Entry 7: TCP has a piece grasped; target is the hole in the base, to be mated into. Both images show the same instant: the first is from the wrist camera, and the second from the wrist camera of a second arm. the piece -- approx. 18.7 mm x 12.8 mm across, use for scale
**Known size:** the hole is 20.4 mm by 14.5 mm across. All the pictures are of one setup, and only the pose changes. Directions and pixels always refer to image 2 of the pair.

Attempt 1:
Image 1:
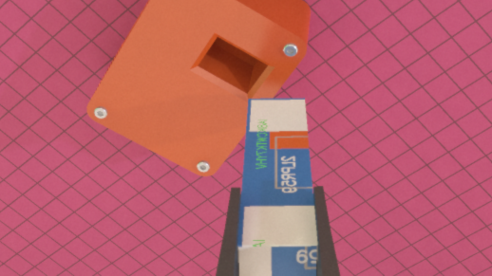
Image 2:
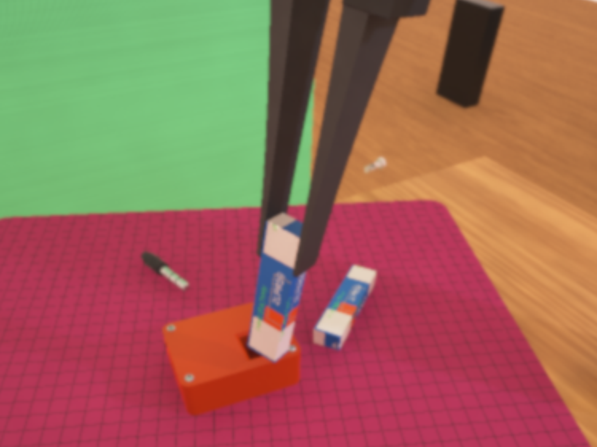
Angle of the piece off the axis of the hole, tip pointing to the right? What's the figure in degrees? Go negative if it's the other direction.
-9.3
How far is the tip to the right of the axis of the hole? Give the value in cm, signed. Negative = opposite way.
+0.7
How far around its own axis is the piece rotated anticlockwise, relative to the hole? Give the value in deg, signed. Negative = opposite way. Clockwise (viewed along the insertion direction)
+32.4
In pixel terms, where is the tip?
[267, 348]
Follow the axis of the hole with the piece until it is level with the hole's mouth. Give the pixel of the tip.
[268, 364]

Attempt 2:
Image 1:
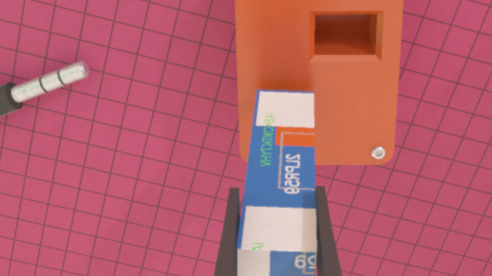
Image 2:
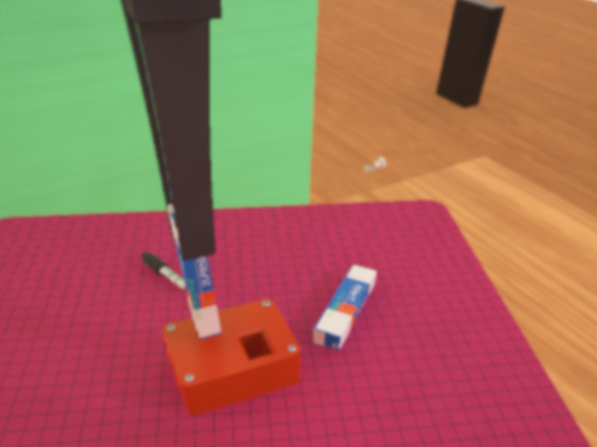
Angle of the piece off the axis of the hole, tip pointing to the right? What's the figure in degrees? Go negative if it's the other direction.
+2.2
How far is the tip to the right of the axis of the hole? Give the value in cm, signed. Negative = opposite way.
-2.8
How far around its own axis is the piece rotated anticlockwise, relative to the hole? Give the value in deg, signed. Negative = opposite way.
-1.9
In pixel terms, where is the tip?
[207, 326]
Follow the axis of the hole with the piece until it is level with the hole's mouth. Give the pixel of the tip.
[207, 331]

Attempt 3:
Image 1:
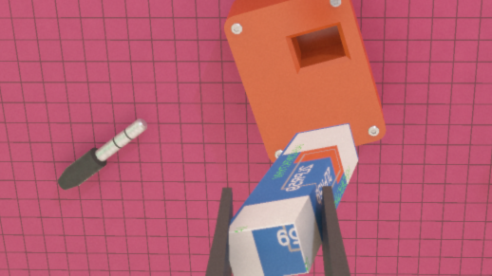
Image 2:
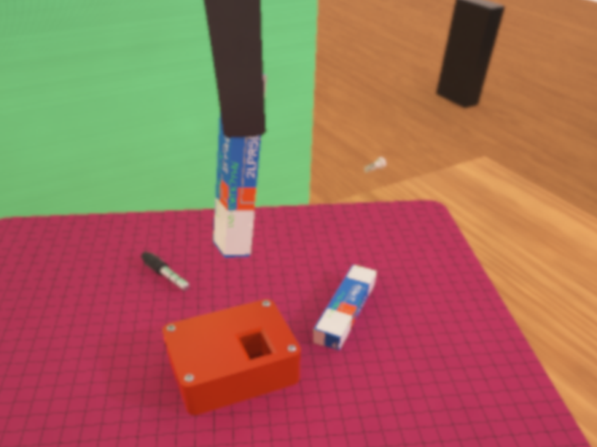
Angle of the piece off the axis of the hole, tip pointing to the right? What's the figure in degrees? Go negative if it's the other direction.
-8.3
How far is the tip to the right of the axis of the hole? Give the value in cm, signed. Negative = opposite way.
-0.9
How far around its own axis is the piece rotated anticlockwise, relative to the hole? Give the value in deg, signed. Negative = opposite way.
-0.2
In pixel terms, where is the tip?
[231, 249]
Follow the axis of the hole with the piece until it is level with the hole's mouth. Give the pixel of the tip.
[240, 347]

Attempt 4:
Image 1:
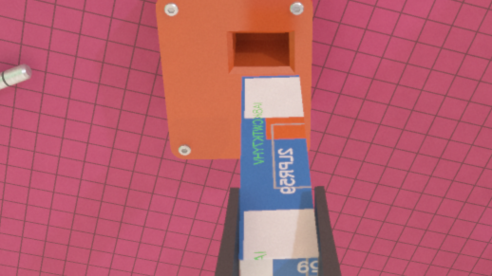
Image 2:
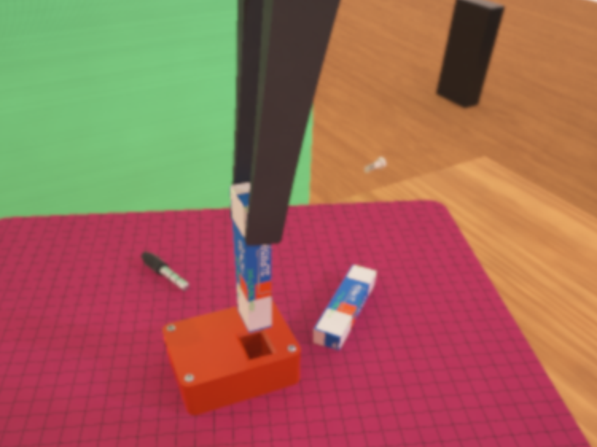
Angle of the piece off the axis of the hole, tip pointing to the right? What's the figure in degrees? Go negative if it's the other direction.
-0.8
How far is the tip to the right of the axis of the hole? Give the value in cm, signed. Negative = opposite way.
0.0
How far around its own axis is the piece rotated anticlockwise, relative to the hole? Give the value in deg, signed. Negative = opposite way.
0.0
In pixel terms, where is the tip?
[254, 318]
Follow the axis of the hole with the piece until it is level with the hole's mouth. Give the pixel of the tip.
[256, 347]

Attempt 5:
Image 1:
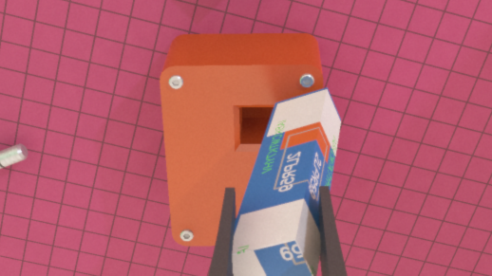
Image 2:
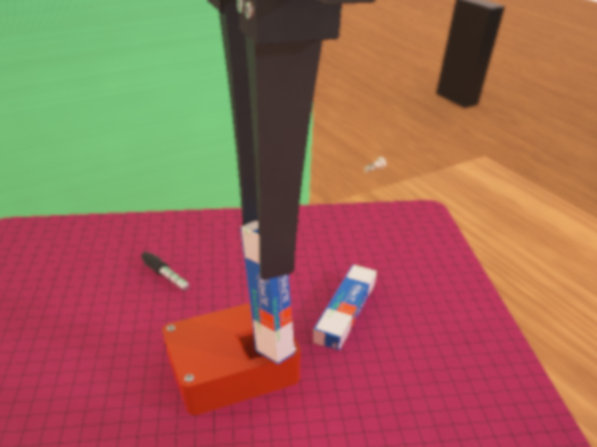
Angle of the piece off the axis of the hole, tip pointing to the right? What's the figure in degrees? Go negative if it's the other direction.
+3.5
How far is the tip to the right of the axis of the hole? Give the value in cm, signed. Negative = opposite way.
+1.1
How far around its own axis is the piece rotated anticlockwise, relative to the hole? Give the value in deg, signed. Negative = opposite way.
+22.3
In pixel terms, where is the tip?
[275, 352]
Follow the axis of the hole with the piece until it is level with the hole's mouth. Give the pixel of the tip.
[275, 354]

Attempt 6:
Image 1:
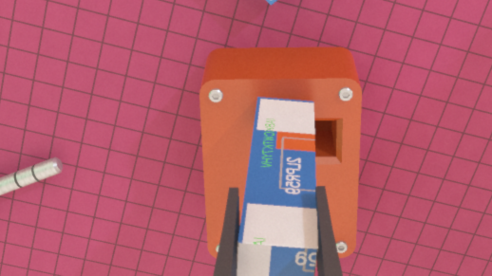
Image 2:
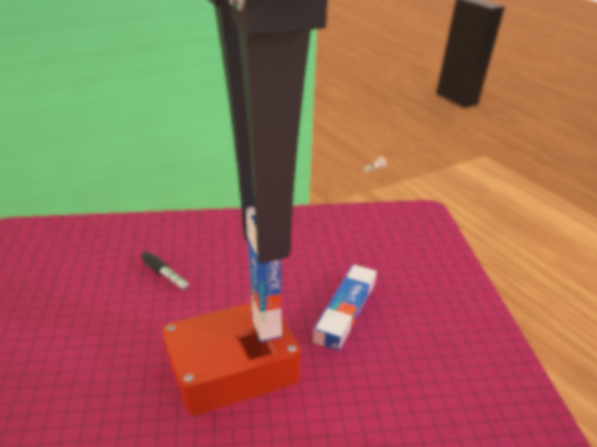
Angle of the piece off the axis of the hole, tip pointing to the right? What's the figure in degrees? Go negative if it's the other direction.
+0.3
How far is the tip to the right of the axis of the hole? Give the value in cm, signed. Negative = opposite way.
+0.7
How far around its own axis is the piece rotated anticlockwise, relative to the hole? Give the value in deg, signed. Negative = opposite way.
-4.7
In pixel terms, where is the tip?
[267, 329]
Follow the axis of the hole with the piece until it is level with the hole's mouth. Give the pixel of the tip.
[267, 330]
